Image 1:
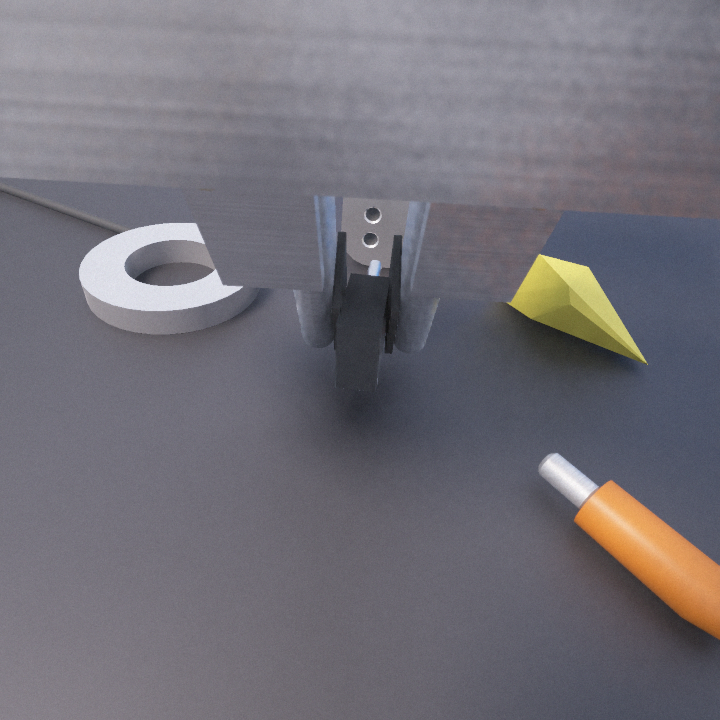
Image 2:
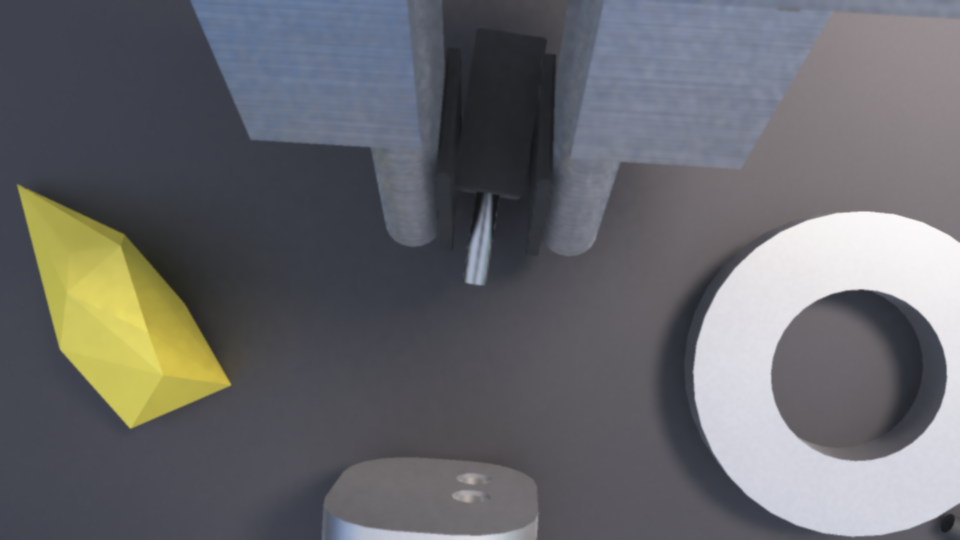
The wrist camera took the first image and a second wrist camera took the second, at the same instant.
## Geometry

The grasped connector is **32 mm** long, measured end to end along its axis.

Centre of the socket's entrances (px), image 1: (371, 227)
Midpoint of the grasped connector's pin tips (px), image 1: (374, 279)
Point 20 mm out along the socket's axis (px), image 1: (369, 261)
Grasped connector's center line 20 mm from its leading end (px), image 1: (364, 325)
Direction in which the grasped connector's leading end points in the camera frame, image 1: [0.13, -0.64, 0.76]
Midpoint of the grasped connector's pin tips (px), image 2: (474, 280)
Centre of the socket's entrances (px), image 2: (472, 487)
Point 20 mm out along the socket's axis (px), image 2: (481, 345)
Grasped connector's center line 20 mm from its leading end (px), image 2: (496, 136)
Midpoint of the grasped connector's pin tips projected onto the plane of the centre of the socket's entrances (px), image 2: (462, 486)
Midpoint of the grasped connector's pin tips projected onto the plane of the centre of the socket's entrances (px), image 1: (376, 227)
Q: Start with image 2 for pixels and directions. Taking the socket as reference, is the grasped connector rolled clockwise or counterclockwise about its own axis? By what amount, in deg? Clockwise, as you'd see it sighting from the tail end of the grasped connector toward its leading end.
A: 2° counterclockwise
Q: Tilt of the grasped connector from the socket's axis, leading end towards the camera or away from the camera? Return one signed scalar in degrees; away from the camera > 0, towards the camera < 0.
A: 0
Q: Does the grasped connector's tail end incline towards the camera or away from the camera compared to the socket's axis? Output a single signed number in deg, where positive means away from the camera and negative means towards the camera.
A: 0
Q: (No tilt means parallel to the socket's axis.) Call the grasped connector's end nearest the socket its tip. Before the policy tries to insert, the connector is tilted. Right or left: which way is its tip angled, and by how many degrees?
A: Left, 5 degrees
